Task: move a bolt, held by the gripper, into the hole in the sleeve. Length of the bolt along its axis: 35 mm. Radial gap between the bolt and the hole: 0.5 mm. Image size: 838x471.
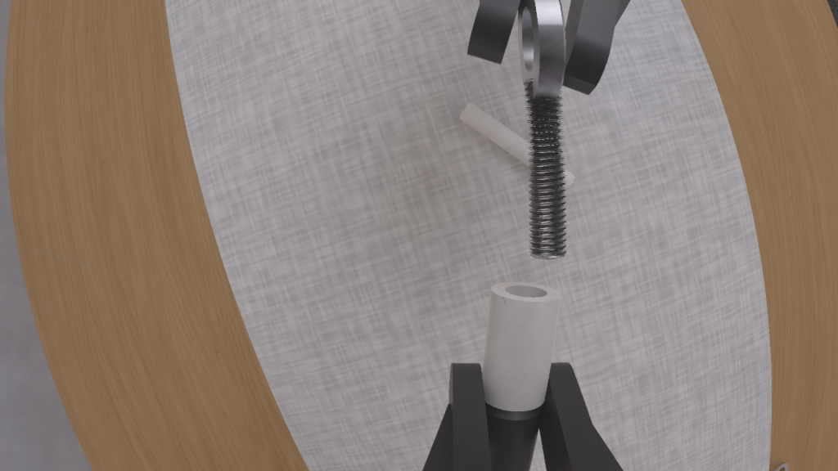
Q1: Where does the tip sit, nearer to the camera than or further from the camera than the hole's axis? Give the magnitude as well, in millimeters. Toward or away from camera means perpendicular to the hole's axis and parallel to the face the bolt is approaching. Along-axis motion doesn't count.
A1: nearer, 3 mm

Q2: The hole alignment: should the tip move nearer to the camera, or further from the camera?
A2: further

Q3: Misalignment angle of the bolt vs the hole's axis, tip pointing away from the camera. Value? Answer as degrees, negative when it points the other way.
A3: 6

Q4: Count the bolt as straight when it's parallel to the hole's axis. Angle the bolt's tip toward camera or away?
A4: toward

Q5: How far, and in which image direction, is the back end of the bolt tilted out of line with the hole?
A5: 5° to the left

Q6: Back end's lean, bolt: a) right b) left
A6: b

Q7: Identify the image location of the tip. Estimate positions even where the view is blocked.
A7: (547, 254)

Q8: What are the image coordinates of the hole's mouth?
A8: (526, 291)

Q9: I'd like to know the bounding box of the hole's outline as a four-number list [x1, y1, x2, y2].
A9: [504, 285, 547, 297]

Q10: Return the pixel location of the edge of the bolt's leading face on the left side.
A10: (529, 254)

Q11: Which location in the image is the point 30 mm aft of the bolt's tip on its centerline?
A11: (537, 19)

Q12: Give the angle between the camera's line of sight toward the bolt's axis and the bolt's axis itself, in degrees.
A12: 74°

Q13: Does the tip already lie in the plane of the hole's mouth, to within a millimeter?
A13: no

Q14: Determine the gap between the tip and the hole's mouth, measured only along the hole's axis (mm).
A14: 6 mm

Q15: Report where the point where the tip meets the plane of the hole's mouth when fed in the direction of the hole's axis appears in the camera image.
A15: (542, 299)
